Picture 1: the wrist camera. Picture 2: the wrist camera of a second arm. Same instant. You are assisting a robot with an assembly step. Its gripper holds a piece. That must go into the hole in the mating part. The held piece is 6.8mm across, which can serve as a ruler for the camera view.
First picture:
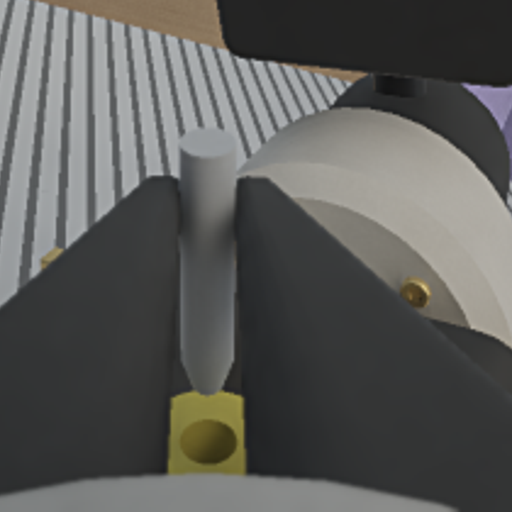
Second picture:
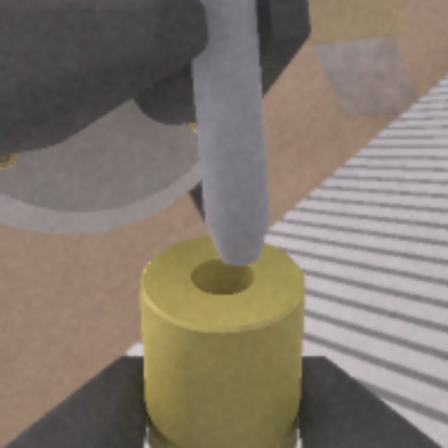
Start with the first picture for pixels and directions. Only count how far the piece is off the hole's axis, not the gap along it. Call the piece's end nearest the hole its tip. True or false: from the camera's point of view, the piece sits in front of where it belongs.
False
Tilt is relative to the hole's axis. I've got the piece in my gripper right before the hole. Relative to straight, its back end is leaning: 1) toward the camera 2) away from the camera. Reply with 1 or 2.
1
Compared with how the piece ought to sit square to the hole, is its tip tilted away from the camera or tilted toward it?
Away from the camera
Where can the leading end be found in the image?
(207,381)
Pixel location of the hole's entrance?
(208,441)
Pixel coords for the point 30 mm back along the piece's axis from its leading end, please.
(207,172)
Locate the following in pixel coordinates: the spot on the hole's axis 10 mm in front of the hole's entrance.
(208,362)
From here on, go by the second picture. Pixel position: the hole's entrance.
(222,276)
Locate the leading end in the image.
(240,257)
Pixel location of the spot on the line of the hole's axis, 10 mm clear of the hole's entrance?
(222,196)
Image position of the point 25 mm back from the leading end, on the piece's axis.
(222,18)
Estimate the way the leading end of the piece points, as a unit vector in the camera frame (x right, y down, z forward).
[0.08, 0.98, 0.19]
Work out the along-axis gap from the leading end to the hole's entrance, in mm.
4.7 mm
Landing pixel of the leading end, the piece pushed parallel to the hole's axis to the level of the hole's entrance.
(240,294)
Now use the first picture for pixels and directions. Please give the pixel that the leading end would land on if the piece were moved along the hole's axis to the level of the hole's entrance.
(207,417)
